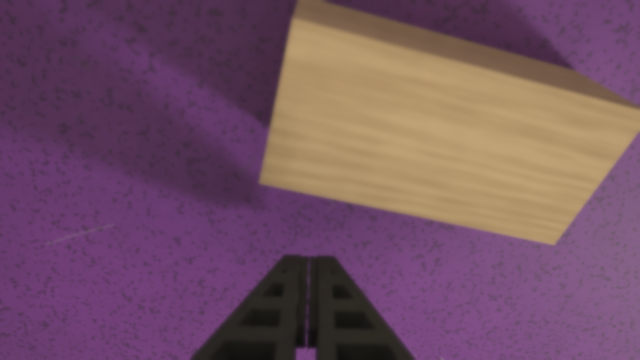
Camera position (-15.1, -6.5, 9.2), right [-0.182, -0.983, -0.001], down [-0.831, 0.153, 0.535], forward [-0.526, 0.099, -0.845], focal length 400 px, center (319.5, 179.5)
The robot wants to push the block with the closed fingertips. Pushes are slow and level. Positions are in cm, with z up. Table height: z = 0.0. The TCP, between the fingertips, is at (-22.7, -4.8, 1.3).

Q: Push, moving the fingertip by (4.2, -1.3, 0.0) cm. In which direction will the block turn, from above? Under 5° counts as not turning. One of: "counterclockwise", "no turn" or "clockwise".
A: clockwise

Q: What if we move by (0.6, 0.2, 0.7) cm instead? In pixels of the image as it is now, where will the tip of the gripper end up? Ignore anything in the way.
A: (295, 269)

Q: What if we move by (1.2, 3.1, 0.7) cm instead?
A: (175, 267)

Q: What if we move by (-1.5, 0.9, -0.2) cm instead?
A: (288, 302)
